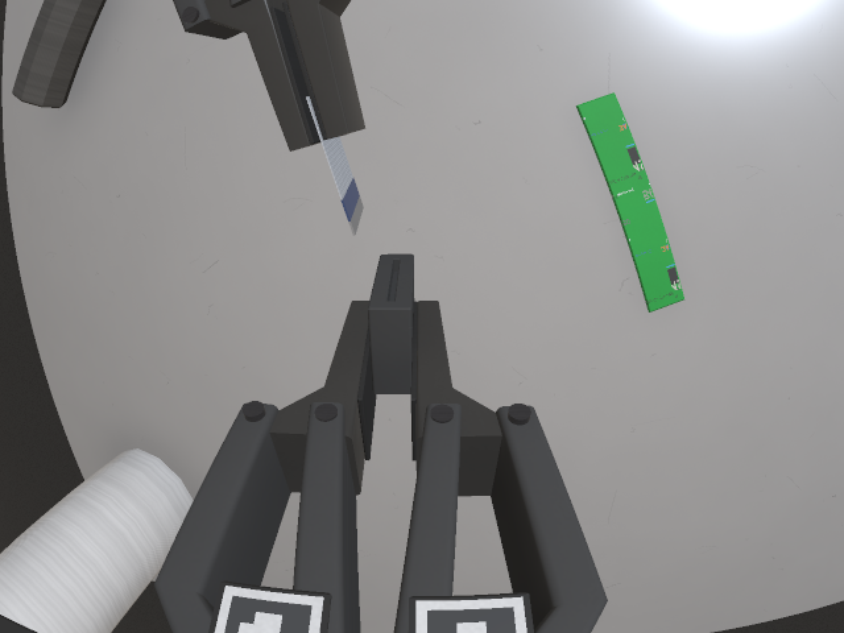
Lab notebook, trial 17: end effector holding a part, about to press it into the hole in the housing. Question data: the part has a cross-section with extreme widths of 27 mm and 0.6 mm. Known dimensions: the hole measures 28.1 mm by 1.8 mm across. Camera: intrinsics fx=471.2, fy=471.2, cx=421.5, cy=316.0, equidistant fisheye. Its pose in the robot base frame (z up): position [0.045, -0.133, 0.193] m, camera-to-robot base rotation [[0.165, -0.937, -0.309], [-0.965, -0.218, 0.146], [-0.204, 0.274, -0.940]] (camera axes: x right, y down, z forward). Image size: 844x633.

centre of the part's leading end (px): x=359, y=220
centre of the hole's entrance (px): x=393, y=277
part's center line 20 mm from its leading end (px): x=336, y=154
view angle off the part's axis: 75°
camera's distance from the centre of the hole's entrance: 12.2 cm
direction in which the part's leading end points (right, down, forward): [0.27, 0.84, 0.47]
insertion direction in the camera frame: [0.00, 0.89, 0.46]
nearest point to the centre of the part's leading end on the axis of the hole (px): x=392, y=236
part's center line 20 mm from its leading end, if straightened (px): x=356, y=150
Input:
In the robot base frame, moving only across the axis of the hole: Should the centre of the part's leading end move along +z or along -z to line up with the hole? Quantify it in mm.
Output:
+z, 13.3 mm
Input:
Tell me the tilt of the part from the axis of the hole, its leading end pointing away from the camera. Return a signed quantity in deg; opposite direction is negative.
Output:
0
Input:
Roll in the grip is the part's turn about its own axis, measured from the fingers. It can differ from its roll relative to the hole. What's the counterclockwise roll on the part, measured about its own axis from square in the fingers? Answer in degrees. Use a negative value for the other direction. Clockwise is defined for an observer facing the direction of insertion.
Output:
+6
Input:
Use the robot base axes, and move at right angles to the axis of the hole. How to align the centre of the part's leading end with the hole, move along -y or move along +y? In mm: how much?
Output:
-y, 13.8 mm
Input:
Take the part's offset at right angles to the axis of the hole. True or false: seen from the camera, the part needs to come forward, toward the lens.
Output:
True
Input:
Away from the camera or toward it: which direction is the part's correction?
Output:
Toward the camera.
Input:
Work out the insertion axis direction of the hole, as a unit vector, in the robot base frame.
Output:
[-0.97, -0.13, -0.19]
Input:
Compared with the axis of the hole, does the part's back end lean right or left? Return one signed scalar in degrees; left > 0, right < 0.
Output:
+16
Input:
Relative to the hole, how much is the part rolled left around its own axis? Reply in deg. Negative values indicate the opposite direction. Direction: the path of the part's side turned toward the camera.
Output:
-2
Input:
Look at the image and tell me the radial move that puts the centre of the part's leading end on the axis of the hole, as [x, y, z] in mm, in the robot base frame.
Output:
[-0.8, -13.8, 13.3]
